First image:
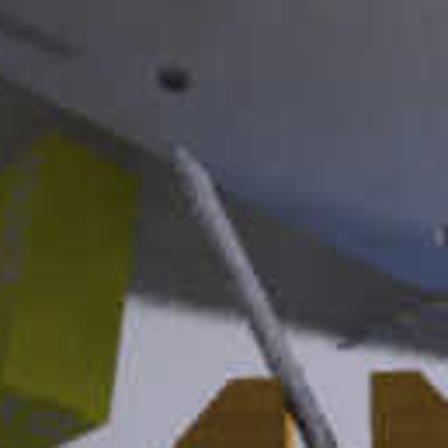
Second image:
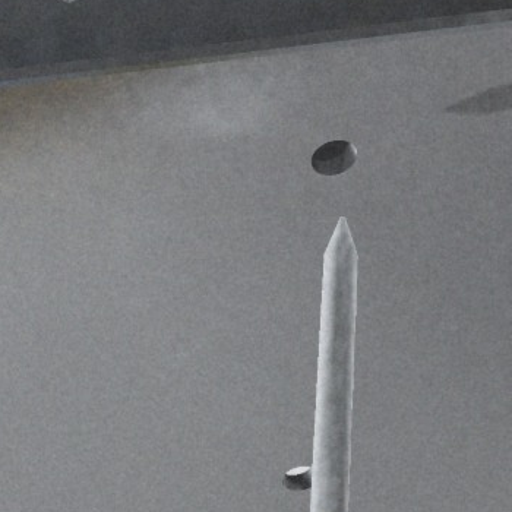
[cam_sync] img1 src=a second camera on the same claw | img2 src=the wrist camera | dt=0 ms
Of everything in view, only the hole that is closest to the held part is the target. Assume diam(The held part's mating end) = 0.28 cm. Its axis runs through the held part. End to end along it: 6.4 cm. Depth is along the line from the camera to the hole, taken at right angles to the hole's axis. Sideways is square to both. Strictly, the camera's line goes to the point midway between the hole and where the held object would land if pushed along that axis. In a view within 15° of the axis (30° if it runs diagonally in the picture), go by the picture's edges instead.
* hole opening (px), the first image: (174, 79)
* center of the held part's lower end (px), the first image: (179, 148)
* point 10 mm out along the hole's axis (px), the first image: (166, 145)
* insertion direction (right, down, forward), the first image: [0.00, -0.82, 0.57]
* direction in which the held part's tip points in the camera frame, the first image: [-0.41, -0.74, 0.53]
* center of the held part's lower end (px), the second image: (342, 217)
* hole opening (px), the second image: (334, 157)
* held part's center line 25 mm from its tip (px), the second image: (330, 478)
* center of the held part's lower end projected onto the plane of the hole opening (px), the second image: (312, 156)
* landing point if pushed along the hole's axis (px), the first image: (186, 89)
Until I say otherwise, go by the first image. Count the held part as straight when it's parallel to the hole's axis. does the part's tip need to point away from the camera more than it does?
no
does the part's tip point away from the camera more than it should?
yes
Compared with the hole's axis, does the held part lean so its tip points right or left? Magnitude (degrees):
left, 23°
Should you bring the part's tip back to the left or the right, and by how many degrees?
The right, 23°
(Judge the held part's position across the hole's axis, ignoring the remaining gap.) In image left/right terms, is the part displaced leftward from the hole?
No
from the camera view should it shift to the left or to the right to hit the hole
to the left
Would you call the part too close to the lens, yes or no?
No
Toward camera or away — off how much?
1.4 mm away from the camera.
